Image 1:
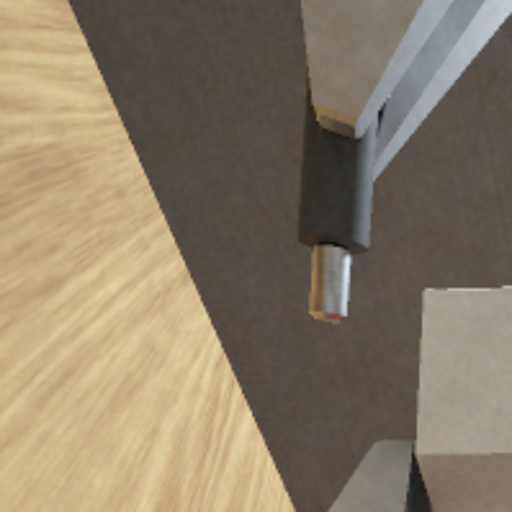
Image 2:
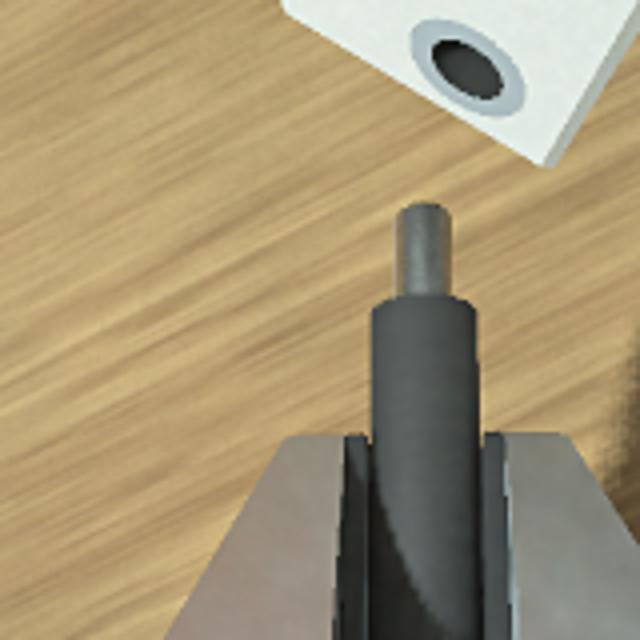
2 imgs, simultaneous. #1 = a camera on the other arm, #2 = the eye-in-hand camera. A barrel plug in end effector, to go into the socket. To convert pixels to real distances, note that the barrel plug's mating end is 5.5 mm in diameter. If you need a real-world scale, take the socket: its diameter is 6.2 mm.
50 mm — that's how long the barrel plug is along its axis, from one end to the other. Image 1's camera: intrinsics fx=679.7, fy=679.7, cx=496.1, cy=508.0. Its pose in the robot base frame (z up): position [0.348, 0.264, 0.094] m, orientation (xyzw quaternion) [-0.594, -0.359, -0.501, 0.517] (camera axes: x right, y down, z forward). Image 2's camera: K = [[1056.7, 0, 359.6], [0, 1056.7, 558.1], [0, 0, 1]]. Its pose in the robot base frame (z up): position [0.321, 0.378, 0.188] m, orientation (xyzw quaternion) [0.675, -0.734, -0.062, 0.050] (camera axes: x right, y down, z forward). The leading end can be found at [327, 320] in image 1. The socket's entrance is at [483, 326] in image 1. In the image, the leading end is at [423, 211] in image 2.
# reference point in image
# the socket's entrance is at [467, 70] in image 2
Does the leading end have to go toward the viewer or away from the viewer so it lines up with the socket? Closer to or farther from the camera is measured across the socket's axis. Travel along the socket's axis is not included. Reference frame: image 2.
Toward
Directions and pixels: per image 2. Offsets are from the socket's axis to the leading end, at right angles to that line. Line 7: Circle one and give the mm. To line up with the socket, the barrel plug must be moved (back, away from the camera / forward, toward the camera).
Forward, toward the camera, 23 mm
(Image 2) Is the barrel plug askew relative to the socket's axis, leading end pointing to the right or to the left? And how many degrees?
Left, 28 deg
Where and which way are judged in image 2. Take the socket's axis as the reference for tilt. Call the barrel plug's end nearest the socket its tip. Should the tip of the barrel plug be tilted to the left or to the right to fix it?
The tip should be tilted to the right.
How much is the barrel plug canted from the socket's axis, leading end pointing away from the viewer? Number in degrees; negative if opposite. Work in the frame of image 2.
10
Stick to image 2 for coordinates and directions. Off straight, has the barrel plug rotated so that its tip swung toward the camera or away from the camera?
Away from the camera
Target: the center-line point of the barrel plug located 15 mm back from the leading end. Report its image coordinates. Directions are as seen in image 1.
[334, 216]
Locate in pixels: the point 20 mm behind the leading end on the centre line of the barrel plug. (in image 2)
[424, 406]
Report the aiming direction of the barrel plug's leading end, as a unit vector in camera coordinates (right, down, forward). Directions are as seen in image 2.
[0.01, -0.98, 0.19]
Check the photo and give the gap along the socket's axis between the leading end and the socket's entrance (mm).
1 mm
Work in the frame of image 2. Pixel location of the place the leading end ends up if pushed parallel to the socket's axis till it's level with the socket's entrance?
[428, 201]
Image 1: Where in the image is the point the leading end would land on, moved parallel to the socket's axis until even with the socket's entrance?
[327, 326]
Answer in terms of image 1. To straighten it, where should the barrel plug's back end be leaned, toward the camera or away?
It should be leaned away from the camera.
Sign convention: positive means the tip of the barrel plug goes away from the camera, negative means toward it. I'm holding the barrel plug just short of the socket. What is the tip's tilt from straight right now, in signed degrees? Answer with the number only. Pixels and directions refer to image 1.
30
